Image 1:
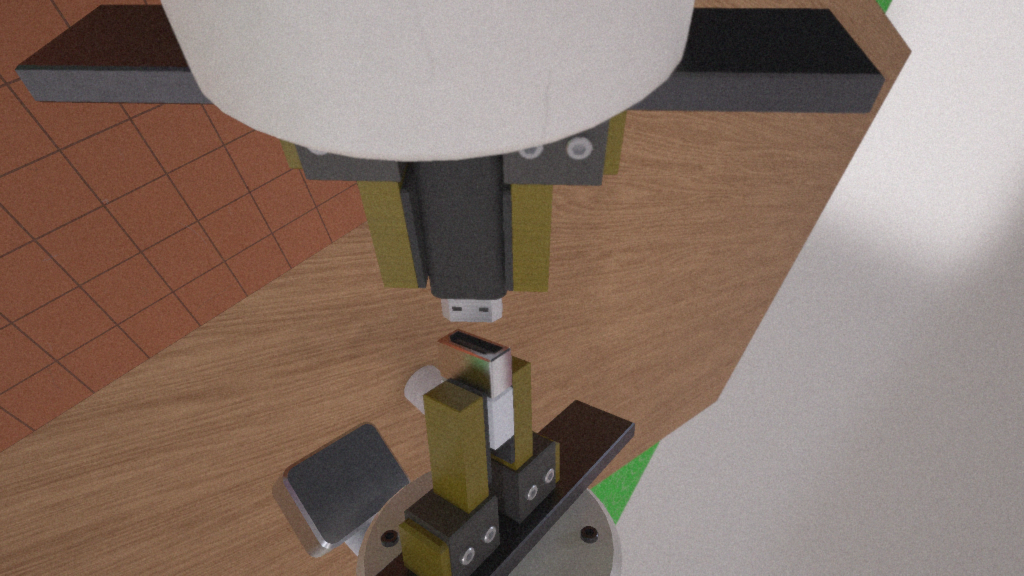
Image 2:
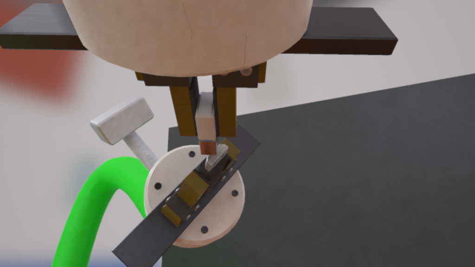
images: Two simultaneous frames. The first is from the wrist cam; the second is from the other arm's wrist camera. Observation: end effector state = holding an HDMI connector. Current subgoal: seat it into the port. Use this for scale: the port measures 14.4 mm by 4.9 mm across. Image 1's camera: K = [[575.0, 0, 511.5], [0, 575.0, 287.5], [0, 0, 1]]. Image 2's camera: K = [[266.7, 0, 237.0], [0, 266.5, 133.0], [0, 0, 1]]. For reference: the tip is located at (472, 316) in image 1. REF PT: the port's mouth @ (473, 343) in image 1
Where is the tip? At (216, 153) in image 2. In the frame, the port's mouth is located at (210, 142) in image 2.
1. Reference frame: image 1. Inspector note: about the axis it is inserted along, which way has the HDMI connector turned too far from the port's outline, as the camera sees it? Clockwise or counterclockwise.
counterclockwise
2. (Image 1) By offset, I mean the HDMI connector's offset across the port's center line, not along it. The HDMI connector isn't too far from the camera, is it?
Yes, it is.
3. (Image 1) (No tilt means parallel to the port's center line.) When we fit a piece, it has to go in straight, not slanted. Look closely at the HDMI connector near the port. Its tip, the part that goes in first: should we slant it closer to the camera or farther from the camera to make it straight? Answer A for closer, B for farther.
A
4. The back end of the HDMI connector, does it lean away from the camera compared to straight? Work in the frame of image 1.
No
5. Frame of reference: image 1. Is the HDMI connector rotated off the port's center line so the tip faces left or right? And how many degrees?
0.7 deg right
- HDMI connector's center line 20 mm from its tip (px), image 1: (466, 248)
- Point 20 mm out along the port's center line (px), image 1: (467, 264)
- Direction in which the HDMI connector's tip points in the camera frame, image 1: [0.02, 0.76, 0.65]
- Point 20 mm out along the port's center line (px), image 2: (212, 166)
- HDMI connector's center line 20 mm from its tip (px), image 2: (211, 169)
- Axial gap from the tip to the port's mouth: 5.1 mm
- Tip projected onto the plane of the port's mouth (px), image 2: (216, 146)
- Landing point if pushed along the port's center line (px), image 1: (473, 334)
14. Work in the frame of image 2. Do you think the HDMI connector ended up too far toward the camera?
Yes
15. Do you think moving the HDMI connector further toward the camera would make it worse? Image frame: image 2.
Yes
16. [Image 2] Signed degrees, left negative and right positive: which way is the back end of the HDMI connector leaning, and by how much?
-10.5°
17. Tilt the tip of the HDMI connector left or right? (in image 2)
Left
